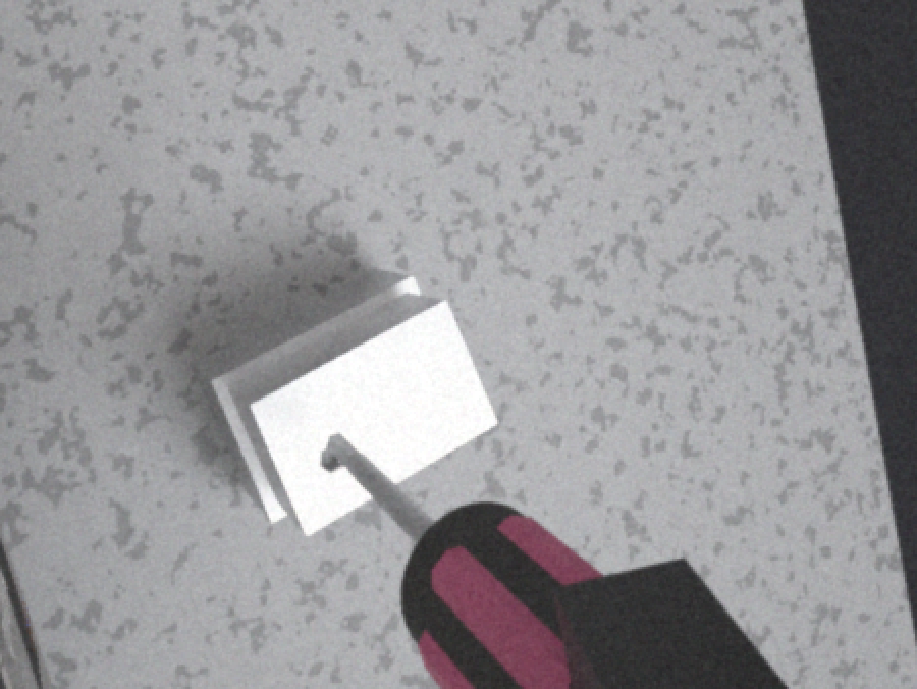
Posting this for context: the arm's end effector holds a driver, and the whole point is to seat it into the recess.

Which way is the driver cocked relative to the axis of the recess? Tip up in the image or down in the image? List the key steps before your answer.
Tip at [335, 442]
50 mm back along its center line: [476, 583]
If it were straight, that would be at [468, 536]
The difference has a component of 49.2 px down in the image
At about 8.36 px/mm, that's 49.2 / 8.36 = 5.9 mm
Its back end leans asin(5.9 / 50) = 7° that way, so its tip points up in the image
So: up

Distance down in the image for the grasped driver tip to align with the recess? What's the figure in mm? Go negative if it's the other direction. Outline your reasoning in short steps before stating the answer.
Tip at [335, 442], recess at [332, 458]
Gap along the axis ≈ 9.2 mm
Pushed straight in, it lands at [318, 430]
Its miss has a component of 29.6 px up in the image
Scale that way ≈ 5.78 px/mm
Offset = 29.6 / 5.78 = 5.1 mm
So: 5.1

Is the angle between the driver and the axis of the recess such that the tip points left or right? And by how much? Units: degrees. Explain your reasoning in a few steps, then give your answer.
Tip at [335, 442]
50 mm back along its center line: [476, 583]
If it were straight, that would be at [468, 536]
The difference has a component of 9.1 px right
At about 7.39 px/mm, that's 9.1 / 7.39 = 1.2 mm
Its back end leans asin(1.2 / 50) = 1° that way, so its tip points left
So: left, 1 degree

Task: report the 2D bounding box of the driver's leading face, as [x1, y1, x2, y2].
[325, 431, 346, 453]

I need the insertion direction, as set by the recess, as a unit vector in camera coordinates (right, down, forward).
[-0.32, 0.07, 0.94]
